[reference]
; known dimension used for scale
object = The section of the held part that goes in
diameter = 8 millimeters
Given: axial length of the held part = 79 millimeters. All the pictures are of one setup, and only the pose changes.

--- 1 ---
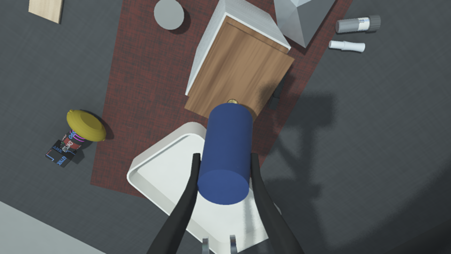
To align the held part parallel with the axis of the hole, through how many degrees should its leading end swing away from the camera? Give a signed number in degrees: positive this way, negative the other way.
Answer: +5
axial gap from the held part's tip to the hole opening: 2.0 mm

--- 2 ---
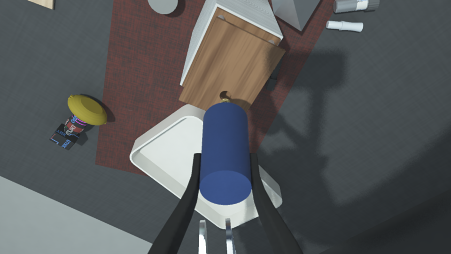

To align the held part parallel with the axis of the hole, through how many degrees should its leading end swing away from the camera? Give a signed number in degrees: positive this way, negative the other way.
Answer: 0
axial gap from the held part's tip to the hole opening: 9.7 mm

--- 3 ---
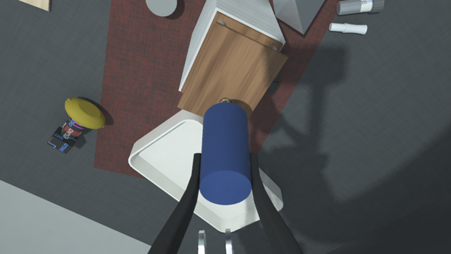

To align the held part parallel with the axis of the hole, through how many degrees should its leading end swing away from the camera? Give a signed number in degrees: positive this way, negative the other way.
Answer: 0
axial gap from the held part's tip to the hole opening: 0.2 mm

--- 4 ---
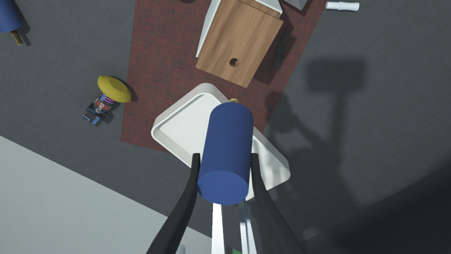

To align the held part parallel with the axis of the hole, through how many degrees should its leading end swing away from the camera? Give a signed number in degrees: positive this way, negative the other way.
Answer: 0
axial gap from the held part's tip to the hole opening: 64.5 mm

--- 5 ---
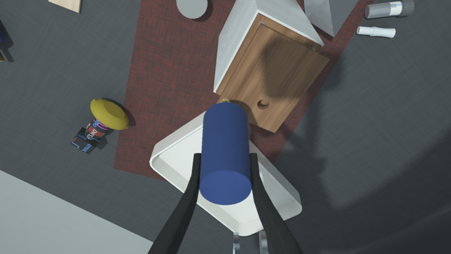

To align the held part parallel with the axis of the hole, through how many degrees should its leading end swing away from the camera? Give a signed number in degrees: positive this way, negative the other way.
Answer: +1
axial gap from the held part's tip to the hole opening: 0.2 mm

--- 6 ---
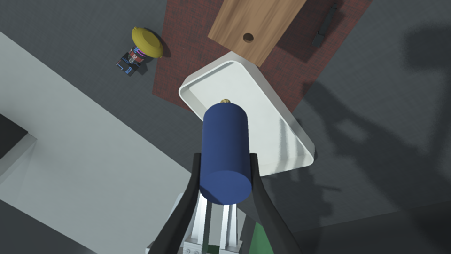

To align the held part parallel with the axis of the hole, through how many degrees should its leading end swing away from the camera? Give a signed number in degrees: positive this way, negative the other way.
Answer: -13
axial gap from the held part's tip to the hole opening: 59.8 mm

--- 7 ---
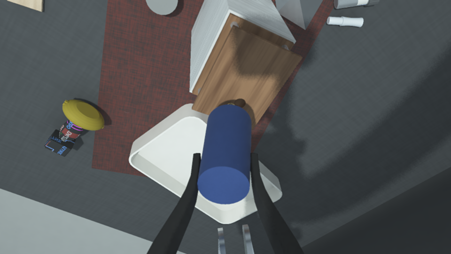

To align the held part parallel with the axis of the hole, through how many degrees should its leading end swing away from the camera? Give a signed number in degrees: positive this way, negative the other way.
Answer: -7
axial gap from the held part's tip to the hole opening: 2.6 mm

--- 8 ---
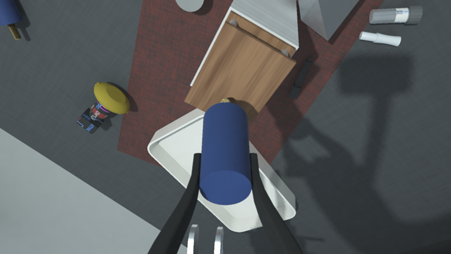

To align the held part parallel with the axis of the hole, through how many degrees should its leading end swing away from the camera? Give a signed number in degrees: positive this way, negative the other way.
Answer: -2
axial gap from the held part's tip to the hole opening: 1.5 mm
